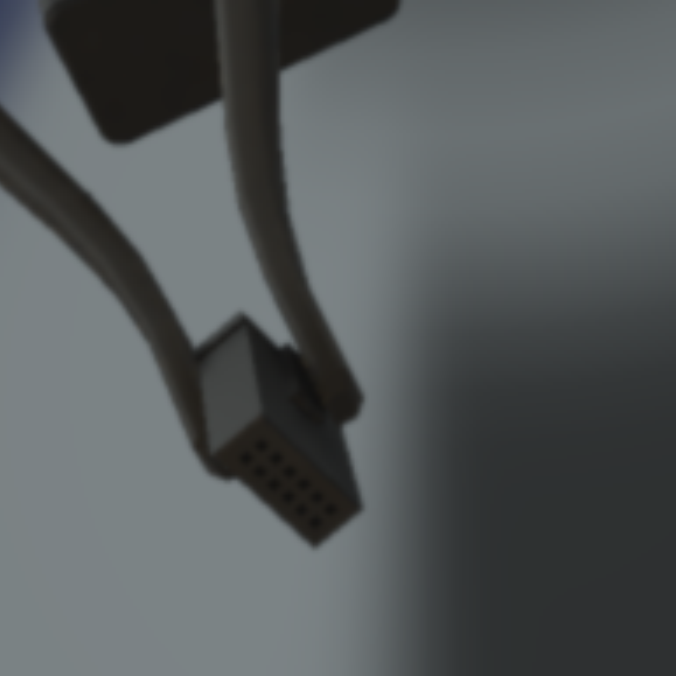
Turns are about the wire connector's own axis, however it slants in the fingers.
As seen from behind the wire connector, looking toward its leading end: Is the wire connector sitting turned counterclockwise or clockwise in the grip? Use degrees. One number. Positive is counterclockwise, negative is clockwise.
-17

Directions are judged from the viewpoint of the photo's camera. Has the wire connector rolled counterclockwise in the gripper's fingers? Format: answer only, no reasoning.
Yes

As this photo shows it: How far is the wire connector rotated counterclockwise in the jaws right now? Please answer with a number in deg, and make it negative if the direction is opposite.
17
